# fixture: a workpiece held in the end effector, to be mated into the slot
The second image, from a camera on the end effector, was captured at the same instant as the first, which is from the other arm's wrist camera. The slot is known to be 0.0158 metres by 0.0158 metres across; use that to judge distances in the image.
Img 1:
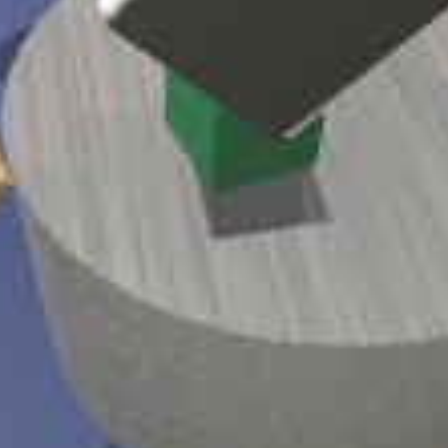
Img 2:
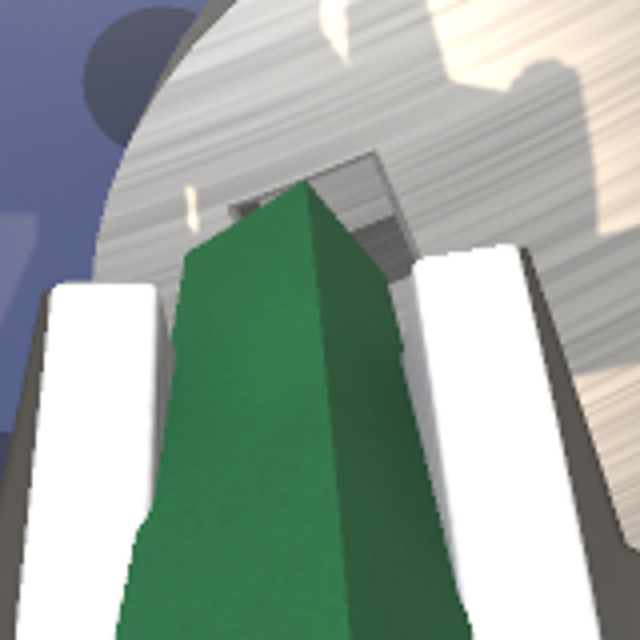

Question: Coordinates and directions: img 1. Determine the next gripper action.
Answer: Swing the workpiece's tail end 5° left, pivoting on its tip. Roll it 14° clockwise, as seen from its tail end. Shift the workpiece 2.8 mm right and 4.5 mm away from the camera. Then push it straight in.
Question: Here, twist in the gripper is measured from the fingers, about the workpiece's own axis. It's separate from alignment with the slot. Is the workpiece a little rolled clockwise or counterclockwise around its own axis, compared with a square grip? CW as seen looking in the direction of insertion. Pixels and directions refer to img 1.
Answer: counterclockwise
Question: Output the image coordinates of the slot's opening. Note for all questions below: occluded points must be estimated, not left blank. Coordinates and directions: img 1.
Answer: (261, 184)
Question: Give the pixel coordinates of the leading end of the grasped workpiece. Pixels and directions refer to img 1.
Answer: (239, 146)
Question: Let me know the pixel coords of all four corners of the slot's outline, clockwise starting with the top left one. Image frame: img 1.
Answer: (194, 154), (303, 139), (331, 216), (214, 235)
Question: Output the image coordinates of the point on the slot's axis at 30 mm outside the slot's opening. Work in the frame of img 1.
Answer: (259, 0)
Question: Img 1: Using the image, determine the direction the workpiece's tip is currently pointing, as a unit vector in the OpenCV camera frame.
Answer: [-0.11, 0.66, 0.75]
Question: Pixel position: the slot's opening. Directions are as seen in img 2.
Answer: (329, 244)
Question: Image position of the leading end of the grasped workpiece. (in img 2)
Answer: (286, 263)
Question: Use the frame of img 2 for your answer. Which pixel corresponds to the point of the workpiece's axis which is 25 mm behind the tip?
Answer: (291, 384)
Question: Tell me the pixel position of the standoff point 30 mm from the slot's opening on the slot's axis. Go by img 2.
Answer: (349, 349)
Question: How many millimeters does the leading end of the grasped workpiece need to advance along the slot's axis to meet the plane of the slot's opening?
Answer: 11.3 mm
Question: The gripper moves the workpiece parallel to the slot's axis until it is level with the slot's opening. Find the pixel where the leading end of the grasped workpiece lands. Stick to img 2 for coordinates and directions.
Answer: (284, 230)
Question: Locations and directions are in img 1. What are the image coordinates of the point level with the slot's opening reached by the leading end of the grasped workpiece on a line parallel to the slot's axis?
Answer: (241, 209)
